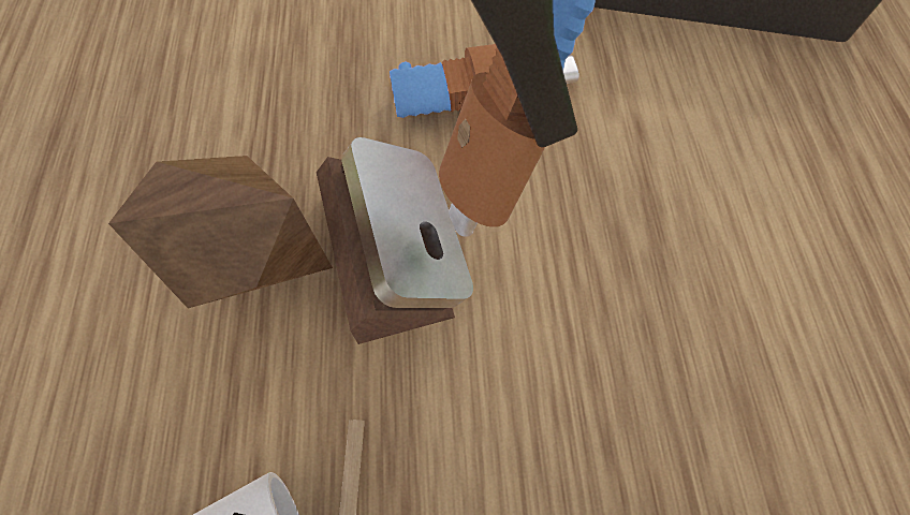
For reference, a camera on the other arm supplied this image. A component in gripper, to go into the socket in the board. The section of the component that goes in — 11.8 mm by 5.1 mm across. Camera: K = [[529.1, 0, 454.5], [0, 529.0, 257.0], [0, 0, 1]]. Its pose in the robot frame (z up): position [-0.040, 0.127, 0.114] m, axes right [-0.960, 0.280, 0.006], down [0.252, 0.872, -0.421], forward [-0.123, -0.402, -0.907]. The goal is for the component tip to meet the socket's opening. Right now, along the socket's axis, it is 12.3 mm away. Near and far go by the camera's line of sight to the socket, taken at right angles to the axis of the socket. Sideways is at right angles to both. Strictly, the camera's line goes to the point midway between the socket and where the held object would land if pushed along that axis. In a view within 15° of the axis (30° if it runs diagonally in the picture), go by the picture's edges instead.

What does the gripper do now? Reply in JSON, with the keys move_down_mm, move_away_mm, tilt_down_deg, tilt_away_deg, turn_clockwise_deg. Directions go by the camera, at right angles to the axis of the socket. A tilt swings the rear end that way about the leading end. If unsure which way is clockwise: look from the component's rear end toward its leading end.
{"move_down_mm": -1.7, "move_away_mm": -0.1, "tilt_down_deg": 20, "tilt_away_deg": 4, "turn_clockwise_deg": -6}
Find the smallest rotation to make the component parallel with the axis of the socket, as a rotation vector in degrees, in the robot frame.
[-11, -14, -9]
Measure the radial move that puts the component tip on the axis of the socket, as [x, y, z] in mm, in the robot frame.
[0.8, -1.4, 0.7]
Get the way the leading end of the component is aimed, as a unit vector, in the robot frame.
[0.39, 0.25, -0.89]
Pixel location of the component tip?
(459, 223)
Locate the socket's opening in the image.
(431, 240)
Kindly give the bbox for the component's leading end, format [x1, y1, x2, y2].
[448, 210, 471, 236]
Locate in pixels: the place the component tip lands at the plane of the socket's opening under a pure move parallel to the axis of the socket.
(435, 244)
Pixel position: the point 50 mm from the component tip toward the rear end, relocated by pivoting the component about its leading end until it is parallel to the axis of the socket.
(592, 108)
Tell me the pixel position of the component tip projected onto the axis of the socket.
(455, 218)
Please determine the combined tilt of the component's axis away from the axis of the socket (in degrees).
20°
